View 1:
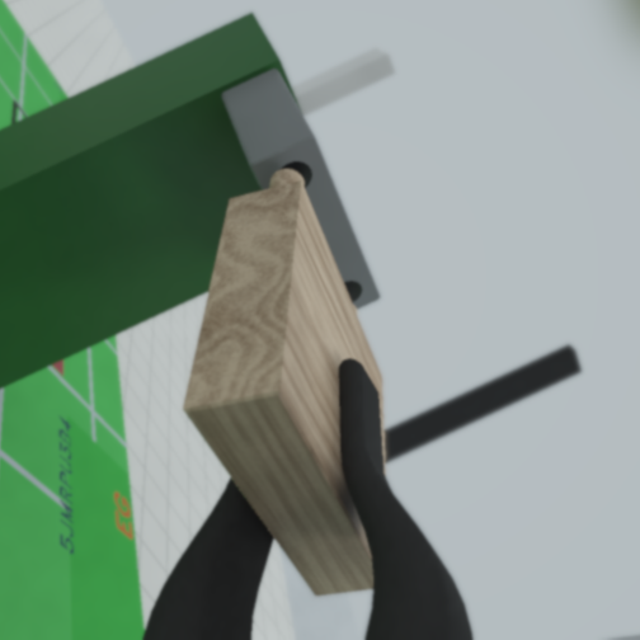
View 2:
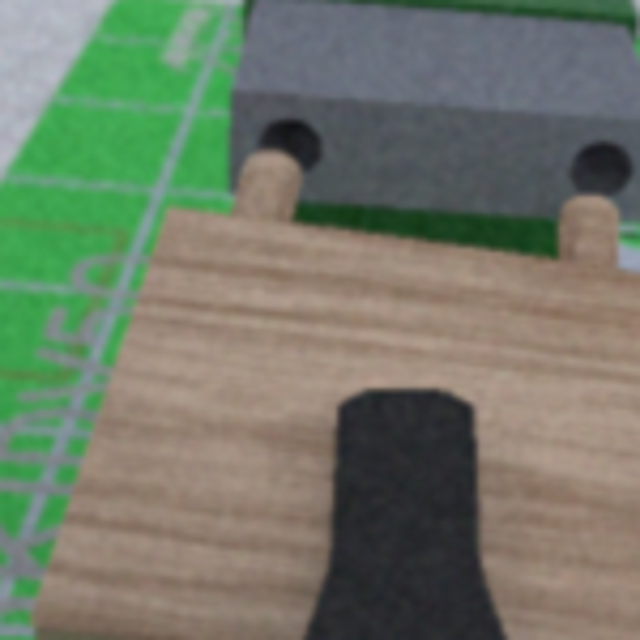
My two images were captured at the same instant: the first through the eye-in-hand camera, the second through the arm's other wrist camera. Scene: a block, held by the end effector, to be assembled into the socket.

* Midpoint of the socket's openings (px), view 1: (322, 239)
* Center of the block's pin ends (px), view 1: (317, 250)
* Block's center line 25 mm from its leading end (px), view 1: (311, 331)
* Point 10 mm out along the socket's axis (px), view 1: (335, 267)
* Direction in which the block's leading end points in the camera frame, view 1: [0.03, -0.66, 0.75]
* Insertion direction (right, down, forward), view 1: [-0.29, -0.63, 0.72]
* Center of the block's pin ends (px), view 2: (431, 191)
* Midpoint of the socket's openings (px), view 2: (447, 159)
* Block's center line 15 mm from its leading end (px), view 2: (418, 284)
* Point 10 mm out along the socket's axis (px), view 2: (450, 197)
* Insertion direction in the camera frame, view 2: [-0.03, -0.50, 0.87]
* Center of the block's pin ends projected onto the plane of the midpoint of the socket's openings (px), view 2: (430, 174)
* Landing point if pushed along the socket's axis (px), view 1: (311, 238)
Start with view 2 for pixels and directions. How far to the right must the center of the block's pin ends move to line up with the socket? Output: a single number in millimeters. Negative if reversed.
2.1
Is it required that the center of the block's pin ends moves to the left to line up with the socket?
No
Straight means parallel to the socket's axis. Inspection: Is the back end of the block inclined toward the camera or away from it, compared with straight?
The back end is inclined 16.5° away from the camera.
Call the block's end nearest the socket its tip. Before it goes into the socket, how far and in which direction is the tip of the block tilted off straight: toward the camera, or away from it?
16.5° toward the camera
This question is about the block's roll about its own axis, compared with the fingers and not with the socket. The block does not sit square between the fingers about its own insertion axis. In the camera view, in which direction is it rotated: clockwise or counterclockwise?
Clockwise
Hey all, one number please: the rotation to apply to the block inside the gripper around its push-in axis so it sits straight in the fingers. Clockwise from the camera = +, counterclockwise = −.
-3.0°
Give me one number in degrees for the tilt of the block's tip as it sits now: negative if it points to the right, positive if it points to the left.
-8.3°
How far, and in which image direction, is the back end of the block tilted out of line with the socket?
8.3° to the left
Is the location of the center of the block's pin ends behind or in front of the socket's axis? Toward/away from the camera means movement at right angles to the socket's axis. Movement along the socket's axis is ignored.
Behind
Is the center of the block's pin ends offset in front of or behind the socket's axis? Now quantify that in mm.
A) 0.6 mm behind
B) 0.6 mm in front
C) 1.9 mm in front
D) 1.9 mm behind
D
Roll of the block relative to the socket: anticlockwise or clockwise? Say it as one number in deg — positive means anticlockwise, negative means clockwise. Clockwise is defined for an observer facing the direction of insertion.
-0.8
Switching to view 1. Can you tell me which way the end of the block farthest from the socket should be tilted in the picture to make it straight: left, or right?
Right
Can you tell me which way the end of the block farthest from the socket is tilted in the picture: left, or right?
Left
